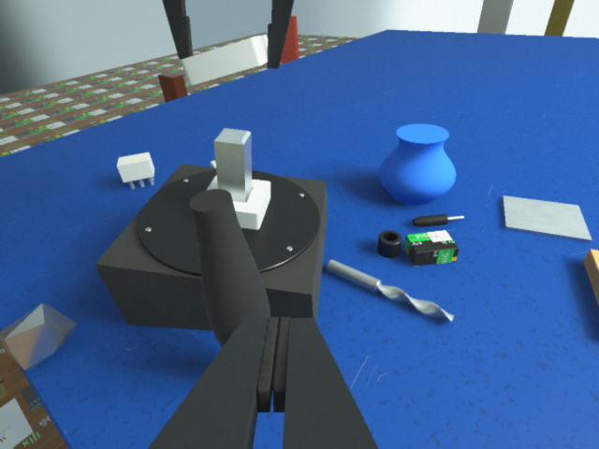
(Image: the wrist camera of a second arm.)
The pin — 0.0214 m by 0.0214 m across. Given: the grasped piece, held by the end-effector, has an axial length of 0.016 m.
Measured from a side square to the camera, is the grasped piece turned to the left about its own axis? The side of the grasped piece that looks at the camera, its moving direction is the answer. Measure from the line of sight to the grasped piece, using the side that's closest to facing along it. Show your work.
Across its leading end, its midline runs from x=201, y=81 to x=268, y=61
Square to the camera, that would run from x=199, y=82 to x=268, y=61
So it's rolled about 15° to the left
Answer: yes

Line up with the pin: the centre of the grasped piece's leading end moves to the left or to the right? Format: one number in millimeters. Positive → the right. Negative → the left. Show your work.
Leading end at x=234, y=71, pin at x=232, y=134
Gap along the axis ≈ 40.4 mm
Pushed straight on, it lands at x=236, y=129
Its miss has a component of 4.2 px to the right
Scale that way ≈ 1.39 px/mm
Offset = 4.2 / 1.39 = 3.0 mm
Answer: -3.0

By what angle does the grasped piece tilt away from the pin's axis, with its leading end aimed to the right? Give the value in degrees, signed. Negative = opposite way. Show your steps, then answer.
Leading end at x=234, y=71
10 mm back along its center line: x=228, y=55
If it were straight, that would be at x=233, y=55
The difference has a component of 4.5 px to the left
At about 1.55 px/mm, that's 4.5 / 1.55 = 2.9 mm
Its rear end leans asin(2.9 / 10) = 17° that way, so its leading end points to the right
Answer: +17

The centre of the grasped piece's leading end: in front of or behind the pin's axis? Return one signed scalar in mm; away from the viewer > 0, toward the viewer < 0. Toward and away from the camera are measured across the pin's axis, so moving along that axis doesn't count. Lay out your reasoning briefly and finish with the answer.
Leading end at x=234, y=71, pin at x=232, y=134
Gap along the axis ≈ 40.4 mm
Pushed straight on, it lands at x=236, y=129
Its miss has a component of 5.1 px away from the viewer
Scale that way ≈ 0.55 px/mm
Offset = 5.1 / 0.55 = 9.3 mm
Answer: +9.3

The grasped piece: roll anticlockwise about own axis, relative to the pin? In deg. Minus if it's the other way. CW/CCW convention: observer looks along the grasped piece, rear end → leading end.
+3

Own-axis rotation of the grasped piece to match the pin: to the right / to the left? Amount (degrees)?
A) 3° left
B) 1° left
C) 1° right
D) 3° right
A

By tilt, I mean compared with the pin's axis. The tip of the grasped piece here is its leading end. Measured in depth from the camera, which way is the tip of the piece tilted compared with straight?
Toward the camera

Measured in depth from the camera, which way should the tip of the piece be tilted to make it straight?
Away from the camera

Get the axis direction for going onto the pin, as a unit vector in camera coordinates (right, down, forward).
[-0.06, 0.79, 0.61]

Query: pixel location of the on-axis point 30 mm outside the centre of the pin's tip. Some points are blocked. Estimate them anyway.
x=230, y=91

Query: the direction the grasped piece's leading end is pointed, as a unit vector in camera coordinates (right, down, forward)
[0.26, 0.85, 0.46]
